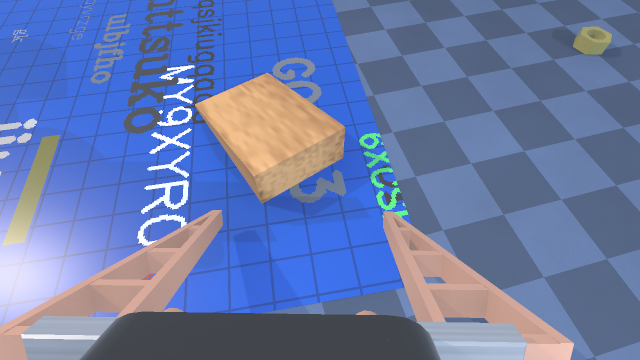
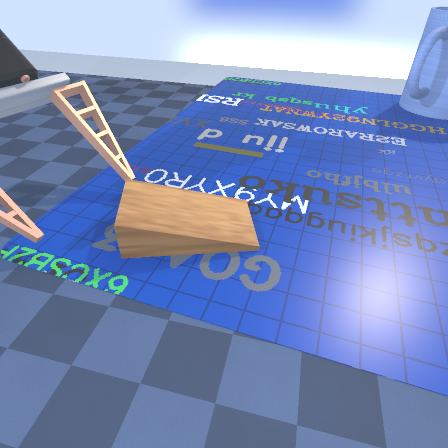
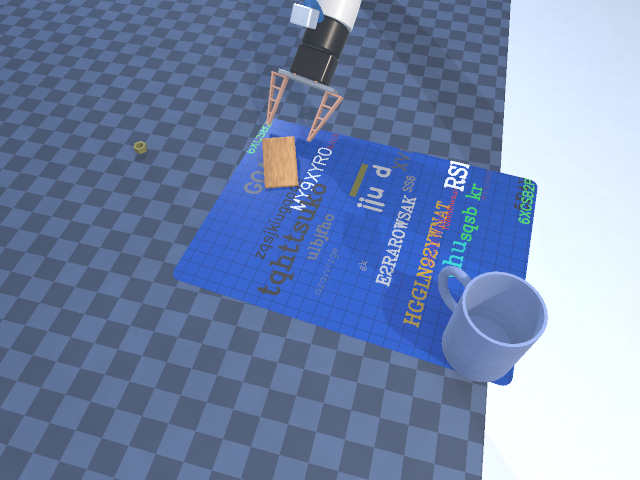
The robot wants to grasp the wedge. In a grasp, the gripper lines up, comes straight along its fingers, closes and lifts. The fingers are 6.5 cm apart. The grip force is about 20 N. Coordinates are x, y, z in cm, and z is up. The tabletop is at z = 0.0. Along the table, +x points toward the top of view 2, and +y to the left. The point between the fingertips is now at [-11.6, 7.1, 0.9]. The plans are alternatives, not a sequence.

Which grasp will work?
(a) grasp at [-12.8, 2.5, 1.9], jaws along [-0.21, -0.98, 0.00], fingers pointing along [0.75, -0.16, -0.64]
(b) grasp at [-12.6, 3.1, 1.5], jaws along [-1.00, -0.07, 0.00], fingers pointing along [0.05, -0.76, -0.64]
(b)

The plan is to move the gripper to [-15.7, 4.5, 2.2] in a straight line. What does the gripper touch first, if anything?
The wedge

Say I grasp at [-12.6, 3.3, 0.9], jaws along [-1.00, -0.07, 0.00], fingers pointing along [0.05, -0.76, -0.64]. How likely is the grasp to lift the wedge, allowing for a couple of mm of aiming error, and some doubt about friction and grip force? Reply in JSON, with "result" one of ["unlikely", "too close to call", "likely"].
{"result": "likely"}

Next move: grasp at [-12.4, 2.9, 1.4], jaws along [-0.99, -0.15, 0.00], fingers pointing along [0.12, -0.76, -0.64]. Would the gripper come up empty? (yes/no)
no

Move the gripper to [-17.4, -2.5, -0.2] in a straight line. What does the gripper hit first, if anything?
The wedge

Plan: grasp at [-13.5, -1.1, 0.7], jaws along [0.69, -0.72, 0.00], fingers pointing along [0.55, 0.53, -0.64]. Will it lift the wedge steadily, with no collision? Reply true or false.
false

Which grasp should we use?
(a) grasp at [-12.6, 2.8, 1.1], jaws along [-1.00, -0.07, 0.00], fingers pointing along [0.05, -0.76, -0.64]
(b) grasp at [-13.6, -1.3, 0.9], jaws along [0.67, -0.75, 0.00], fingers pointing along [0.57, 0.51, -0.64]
(a)

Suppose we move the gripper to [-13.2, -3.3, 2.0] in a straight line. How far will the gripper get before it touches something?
About 4.3 cm
